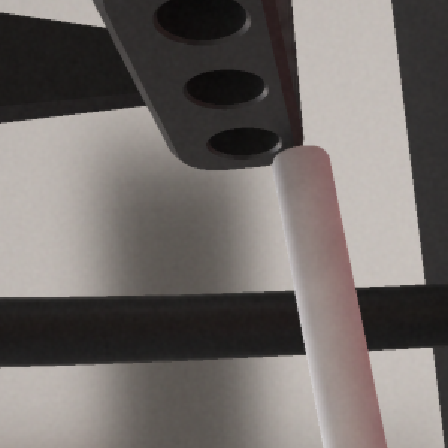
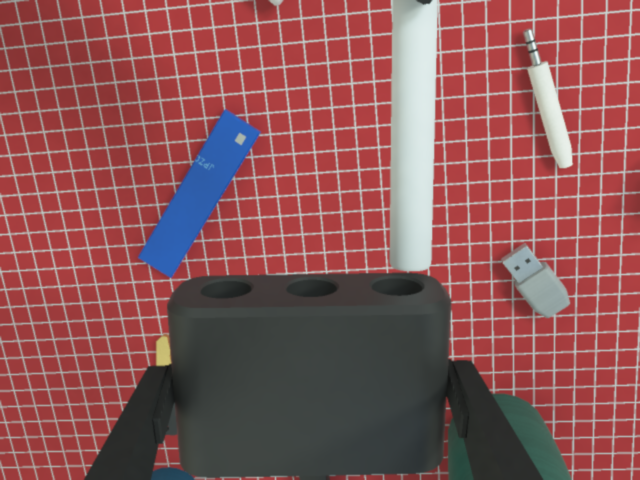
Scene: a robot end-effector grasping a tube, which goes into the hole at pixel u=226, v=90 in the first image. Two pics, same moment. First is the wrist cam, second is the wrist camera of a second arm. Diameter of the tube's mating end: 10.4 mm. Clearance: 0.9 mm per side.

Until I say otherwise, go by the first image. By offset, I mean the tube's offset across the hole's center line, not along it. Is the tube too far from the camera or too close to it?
Too far from the camera, by 24 mm.

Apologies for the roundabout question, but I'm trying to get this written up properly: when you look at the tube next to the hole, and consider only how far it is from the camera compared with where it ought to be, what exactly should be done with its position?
Move it closer to the camera

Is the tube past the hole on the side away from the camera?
Yes

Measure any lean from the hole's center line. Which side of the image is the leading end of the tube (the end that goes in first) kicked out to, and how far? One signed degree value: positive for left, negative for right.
5°

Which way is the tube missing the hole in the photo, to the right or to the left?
It's missing it to the right.
